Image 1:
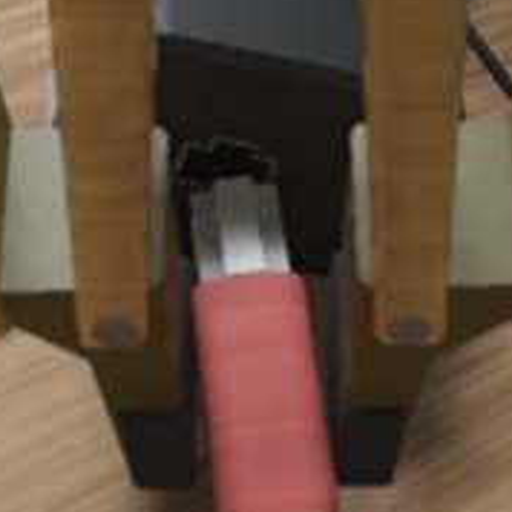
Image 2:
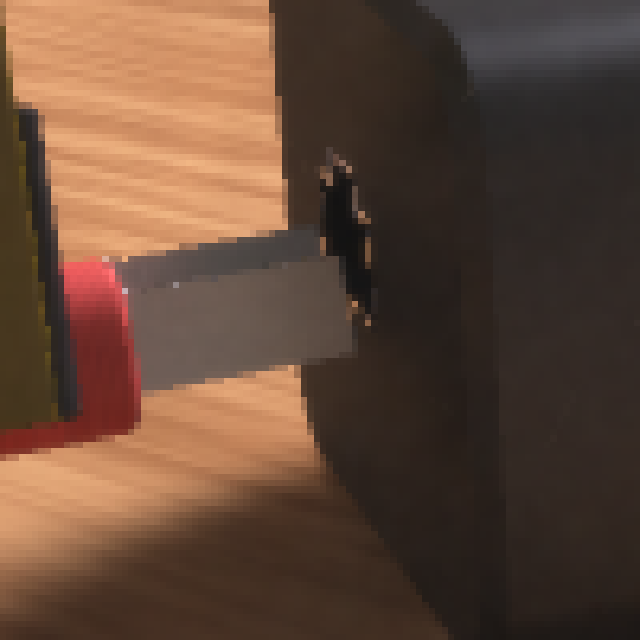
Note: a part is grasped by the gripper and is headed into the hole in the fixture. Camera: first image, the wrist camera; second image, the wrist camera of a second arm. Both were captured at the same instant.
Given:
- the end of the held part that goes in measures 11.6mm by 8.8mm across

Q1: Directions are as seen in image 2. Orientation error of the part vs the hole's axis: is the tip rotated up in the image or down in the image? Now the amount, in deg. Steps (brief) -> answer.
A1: Tip at (323, 305)
10 mm back along its center line: (181, 332)
If it were straight, that would be at (177, 328)
The difference has a component of 4.5 px down in the image
At about 15.04 px/mm, that's 4.5 / 15.04 = 0.3 mm
Its tail end leans asin(0.3 / 10) = 2° that way, so its tip points up in the image
Answer: 2° up
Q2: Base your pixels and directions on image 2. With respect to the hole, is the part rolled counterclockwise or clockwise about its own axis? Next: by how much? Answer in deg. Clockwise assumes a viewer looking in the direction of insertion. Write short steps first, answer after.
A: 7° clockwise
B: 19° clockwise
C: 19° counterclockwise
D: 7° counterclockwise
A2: Across its tip, its midline runs from (312, 241) to (335, 369)
Matched to the hole, that would run from (319, 244) to (328, 365)
So it's rolled about 19° counterclockwise
Answer: C
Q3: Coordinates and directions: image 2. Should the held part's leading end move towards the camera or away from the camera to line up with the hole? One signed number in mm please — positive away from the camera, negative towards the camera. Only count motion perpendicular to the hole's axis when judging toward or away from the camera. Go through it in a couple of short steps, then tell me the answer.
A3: Image 2: tip at (323, 305), hole at (347, 247)
Image 1: tip at (232, 201), hole at (223, 170)
Let g be the gap along the axis, d the offset away from image 2's camera, and s the offset downward in image 2
s ≈ 3.7 mm
In image 2 it looks 2.1 mm out along the axis: 0.97 g + 0.23 d = 2.1
In image 1 it looks 1.1 mm across the axis (right is positive): -1.0 d + 0.02 s = 1.1
Solving: g = 2.4 mm, d = -1.0 mm
Answer: +1.0
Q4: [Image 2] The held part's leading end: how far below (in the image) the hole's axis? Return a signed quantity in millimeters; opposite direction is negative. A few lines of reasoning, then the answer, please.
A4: Tip at (323, 305), hole at (347, 247)
Gap along the axis ≈ 2.4 mm
Pushed straight in, it lands at (358, 300)
Its miss has a component of 54.1 px down in the image
Scale that way ≈ 14.66 px/mm
Offset = 54.1 / 14.66 = 3.7 mm
Answer: +3.7
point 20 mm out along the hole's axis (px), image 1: (228, 295)
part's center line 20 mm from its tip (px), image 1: (251, 328)
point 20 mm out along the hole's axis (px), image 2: (52, 290)
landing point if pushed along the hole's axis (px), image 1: (232, 187)
